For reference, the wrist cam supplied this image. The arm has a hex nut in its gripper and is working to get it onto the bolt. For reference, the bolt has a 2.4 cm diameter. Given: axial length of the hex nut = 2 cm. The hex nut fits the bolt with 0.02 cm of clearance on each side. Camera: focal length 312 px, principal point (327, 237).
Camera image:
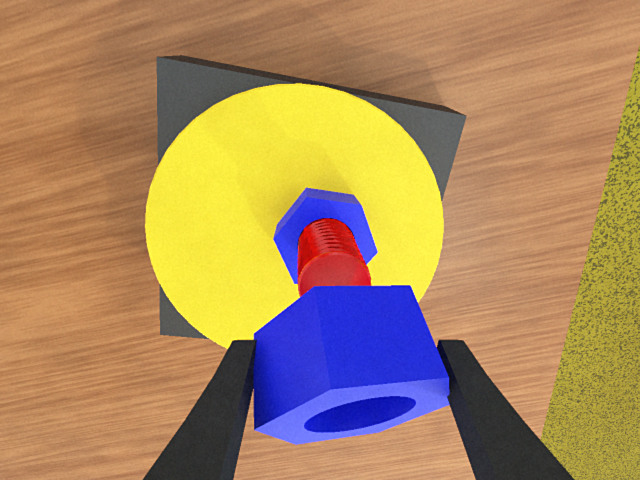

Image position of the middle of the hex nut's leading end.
(341, 328)

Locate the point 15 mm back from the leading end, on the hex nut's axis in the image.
(354, 389)

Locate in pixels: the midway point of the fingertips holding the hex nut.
(347, 348)

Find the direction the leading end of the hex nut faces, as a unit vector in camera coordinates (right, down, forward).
[-0.16, -0.72, 0.67]

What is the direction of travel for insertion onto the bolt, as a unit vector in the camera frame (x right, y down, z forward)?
[-0.07, -0.34, 0.94]

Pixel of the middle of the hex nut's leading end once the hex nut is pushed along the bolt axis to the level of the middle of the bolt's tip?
(334, 292)

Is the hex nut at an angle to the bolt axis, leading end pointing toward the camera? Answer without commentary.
yes

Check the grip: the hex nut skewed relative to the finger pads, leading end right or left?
left

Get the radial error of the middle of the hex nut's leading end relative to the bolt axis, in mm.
1.9 mm
